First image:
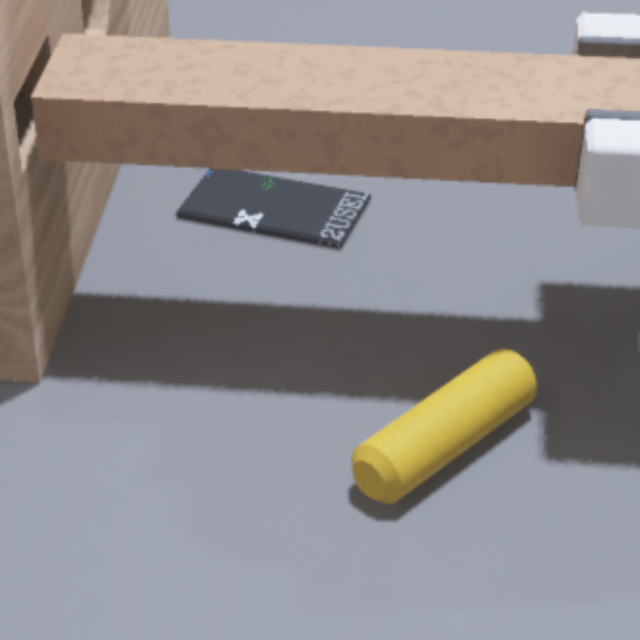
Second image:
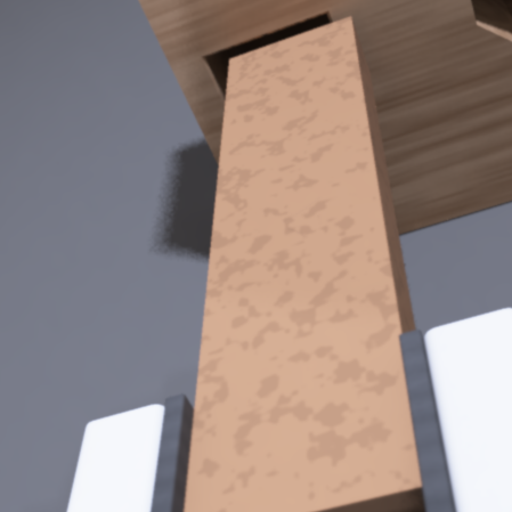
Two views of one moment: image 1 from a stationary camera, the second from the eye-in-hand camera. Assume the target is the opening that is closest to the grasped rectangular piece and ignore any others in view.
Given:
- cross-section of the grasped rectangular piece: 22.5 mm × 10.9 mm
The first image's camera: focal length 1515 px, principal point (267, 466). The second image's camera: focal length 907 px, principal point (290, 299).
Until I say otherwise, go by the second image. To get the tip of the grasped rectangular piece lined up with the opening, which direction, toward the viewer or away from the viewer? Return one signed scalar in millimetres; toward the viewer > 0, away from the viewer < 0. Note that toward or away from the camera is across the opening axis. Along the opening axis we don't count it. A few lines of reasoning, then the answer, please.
The second image: tip at (300, 65), opening at (276, 65)
The first image: tip at (51, 95), opening at (35, 101)
Let g be the gap along the axis, d the offset away from the second image's camera, and s the offset to the right in the second image
s ≈ 4.2 mm
In the second image it looks 0.1 mm out along the axis: 0.42 g + 0.91 d - 0.03 s = 0.1
In the first image it looks 2.4 mm out along the axis: 0.97 g + 0.04 d + 0.25 s = 2.4
Solving: g = 1.4 mm, d = -0.4 mm
=> -0.4
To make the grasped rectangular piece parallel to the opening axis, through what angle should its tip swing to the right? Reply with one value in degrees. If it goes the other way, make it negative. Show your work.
Tip at (300, 65)
50 mm back along its center line: (306, 225)
If it were straight, that would be at (306, 225)
The difference has a component of 0.0 px to the right
At about 7.45 px/mm, that's 0.0 / 7.45 = 0.0 mm
Its rear end leans asin(0.0 / 50) = 0° that way
=> 0
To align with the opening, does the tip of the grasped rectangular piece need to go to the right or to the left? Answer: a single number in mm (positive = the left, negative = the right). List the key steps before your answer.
Tip at (300, 65), opening at (276, 65)
Gap along the axis ≈ 1.5 mm
Pushed straight in, it lands at (300, 62)
Its miss has a component of 23.5 px to the right
Scale that way ≈ 5.6 px/mm
Offset = 23.5 / 5.6 = 4.2 mm
=> 4.2
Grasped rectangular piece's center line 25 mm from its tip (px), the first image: (202, 102)
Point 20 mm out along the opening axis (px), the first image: (158, 107)
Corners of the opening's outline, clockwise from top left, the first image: (48, 36), (55, 100), (23, 169), (14, 103)
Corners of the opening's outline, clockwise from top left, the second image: (204, 58), (327, 13), (347, 71), (229, 112)
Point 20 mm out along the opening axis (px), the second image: (276, 118)
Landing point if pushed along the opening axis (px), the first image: (42, 95)
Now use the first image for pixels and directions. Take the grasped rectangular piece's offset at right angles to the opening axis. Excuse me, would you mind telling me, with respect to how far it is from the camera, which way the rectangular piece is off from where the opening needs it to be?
Too far from the camera
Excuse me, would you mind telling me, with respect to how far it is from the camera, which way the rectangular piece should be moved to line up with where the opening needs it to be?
Nearer the camera
